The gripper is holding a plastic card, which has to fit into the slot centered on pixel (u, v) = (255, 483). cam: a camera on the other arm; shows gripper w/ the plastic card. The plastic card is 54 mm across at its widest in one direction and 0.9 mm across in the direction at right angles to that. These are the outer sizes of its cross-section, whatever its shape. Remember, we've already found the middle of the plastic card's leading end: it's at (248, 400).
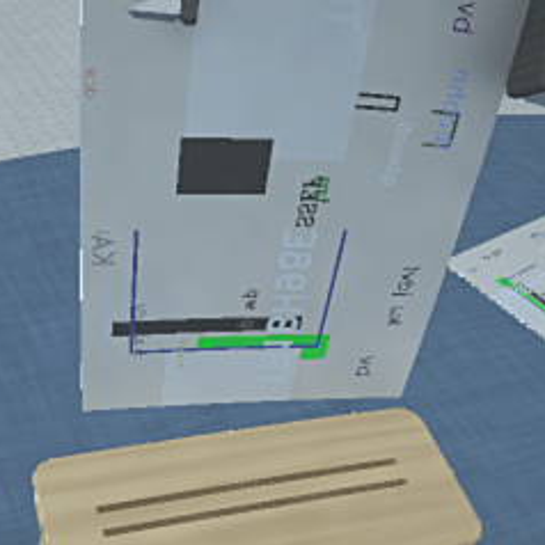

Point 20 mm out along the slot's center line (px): (274, 399)

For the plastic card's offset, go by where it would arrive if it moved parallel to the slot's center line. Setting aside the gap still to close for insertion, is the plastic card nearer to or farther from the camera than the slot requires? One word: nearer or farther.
farther
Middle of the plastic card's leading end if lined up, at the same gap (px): (266, 434)
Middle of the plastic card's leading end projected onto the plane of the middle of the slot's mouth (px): (238, 449)
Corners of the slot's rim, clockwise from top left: (100, 505), (391, 458), (394, 464), (102, 513)
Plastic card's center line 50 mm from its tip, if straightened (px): (298, 124)

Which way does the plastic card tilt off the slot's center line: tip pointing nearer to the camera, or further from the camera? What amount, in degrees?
0°

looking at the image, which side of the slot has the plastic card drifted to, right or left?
left
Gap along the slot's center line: 12.2 mm

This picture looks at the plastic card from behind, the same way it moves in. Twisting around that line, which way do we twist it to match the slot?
Counterclockwise.
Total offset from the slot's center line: 7.8 mm
